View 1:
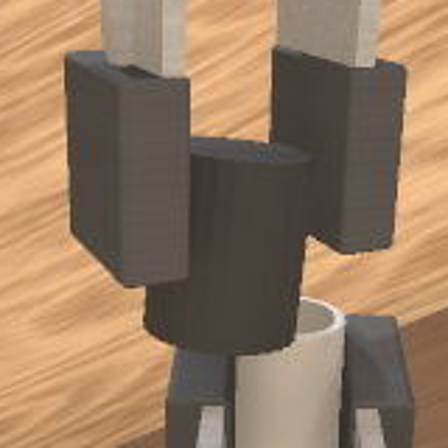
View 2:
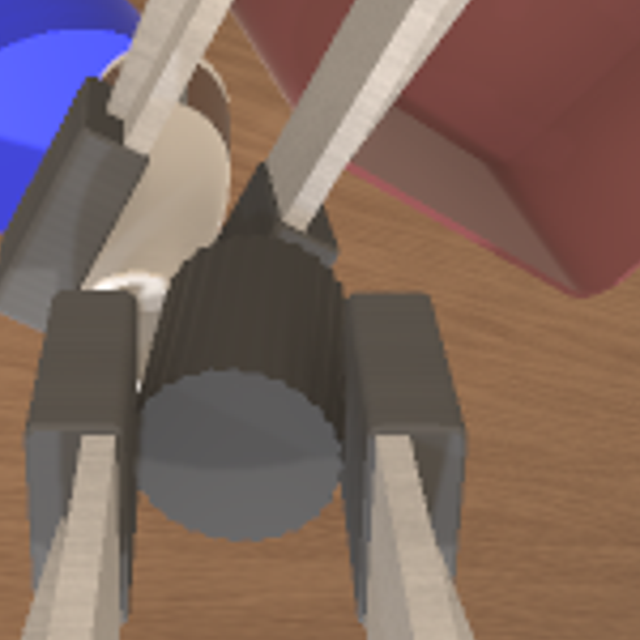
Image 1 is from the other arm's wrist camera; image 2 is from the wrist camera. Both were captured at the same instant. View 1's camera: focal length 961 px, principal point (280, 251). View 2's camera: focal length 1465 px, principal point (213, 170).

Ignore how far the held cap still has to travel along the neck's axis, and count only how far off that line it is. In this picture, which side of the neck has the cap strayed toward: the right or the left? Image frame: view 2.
It has strayed toward the right.

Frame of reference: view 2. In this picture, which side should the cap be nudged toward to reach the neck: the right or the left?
It should be nudged toward the left.

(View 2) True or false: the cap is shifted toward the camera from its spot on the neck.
True

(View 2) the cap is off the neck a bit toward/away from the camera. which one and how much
toward, 4.0 mm

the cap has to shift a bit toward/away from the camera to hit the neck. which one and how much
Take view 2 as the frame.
away, 4.0 mm

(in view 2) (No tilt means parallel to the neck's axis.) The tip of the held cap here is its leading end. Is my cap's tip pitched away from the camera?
No.

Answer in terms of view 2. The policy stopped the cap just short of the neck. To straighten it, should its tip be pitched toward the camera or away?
Its tip should be pitched away from the camera.

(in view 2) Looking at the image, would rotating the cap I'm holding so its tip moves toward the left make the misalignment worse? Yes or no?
No
